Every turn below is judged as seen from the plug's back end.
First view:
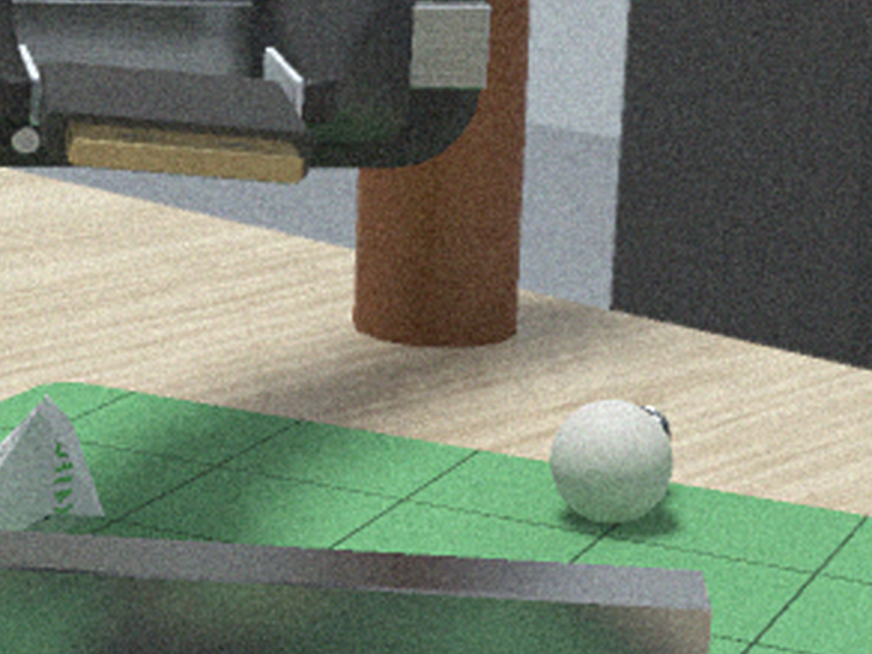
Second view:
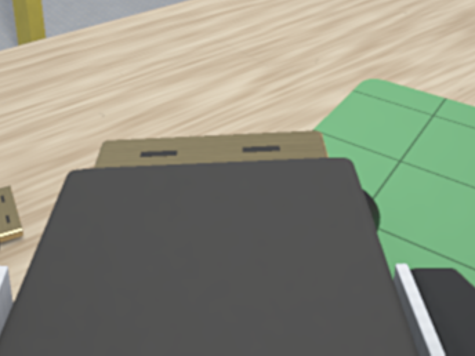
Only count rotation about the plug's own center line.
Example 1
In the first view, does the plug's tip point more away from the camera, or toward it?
toward
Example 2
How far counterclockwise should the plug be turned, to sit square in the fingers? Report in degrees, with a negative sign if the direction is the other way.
-4
